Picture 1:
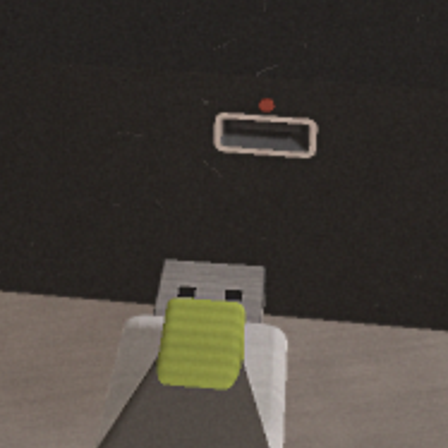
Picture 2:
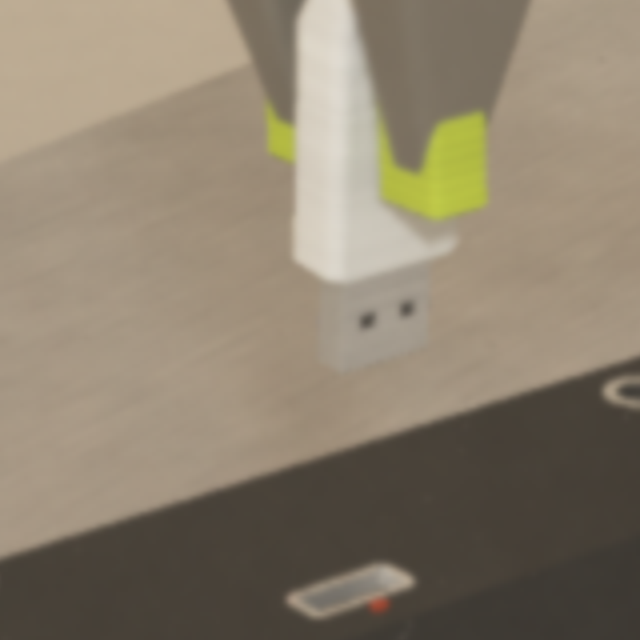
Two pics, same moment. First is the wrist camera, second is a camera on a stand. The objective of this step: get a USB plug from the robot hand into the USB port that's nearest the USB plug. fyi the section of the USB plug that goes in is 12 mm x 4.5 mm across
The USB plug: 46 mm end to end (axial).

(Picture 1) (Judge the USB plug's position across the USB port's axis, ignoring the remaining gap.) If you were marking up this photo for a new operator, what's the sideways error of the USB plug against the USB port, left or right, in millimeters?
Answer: Left, 4.3 mm
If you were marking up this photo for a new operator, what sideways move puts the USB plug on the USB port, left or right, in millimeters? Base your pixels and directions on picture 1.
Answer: Right, 4.3 mm
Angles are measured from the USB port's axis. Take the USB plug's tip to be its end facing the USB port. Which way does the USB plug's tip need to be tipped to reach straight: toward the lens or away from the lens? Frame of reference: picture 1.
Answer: Toward the lens, by 6°.
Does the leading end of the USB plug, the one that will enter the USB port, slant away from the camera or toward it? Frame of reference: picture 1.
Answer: away
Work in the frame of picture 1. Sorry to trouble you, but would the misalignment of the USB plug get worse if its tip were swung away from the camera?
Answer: Yes
